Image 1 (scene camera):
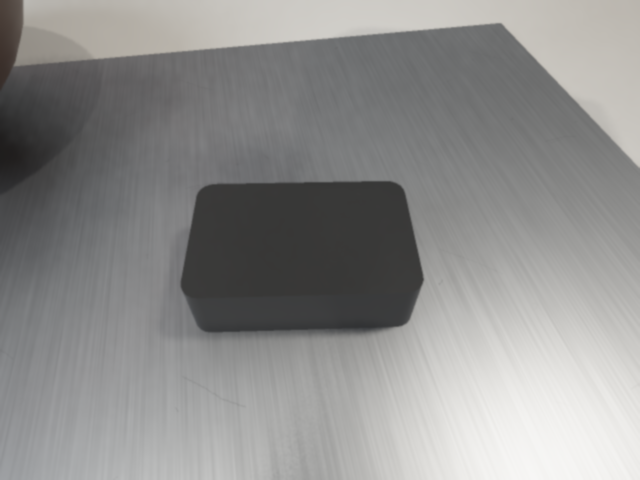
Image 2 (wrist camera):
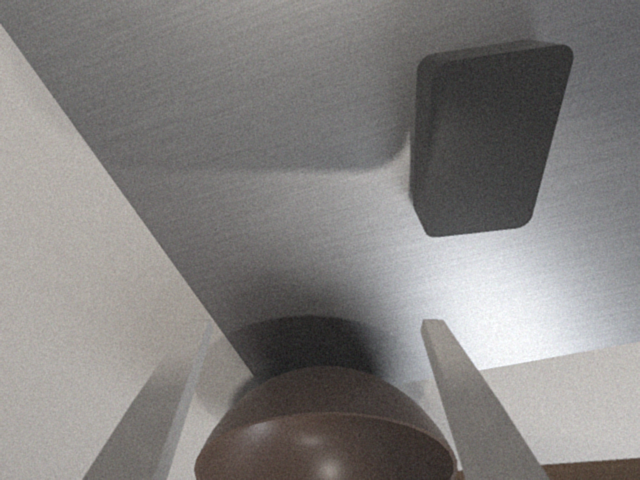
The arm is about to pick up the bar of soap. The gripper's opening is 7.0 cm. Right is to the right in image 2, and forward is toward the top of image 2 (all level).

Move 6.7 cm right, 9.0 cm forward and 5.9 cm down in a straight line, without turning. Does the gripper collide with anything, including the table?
No
